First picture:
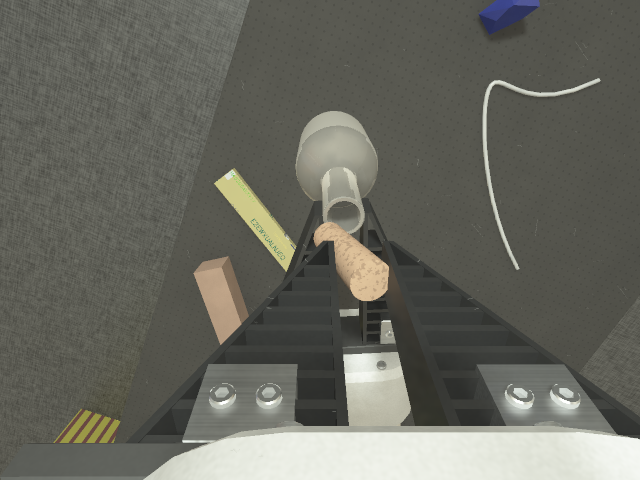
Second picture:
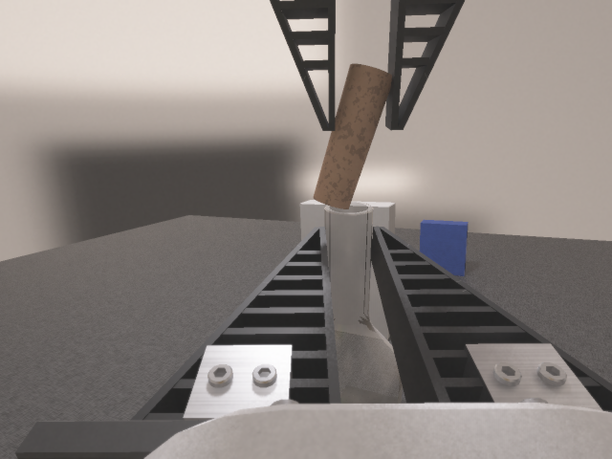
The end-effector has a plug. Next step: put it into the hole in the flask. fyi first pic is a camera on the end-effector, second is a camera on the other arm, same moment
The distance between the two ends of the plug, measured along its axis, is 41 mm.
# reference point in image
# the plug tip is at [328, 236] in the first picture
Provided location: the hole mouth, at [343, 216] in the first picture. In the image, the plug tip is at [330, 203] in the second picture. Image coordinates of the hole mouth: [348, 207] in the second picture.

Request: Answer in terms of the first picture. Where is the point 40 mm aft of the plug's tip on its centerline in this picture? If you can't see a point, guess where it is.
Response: [369, 278]
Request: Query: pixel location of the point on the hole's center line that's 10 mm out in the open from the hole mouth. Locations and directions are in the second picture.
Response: [349, 178]
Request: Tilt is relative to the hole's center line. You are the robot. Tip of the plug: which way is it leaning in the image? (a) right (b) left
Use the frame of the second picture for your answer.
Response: b
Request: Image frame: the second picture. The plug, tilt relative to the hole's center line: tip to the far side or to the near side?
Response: Near side
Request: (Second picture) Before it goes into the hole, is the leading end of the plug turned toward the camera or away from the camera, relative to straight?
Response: toward
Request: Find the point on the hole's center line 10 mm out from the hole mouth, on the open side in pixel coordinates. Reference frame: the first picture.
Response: [345, 227]
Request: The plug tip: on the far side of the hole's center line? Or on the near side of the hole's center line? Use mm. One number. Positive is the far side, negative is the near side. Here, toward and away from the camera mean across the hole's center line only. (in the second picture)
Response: -7
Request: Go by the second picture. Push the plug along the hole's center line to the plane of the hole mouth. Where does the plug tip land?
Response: [330, 213]
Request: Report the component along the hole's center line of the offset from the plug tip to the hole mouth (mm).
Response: 4 mm
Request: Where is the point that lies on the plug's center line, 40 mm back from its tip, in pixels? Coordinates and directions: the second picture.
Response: [370, 76]
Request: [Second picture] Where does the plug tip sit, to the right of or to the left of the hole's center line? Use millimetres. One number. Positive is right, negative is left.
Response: -6
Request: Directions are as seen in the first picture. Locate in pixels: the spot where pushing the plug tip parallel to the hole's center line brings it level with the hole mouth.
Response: [328, 233]
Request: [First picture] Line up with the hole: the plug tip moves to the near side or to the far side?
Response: Near side
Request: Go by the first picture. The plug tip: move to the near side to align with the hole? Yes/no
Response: Yes
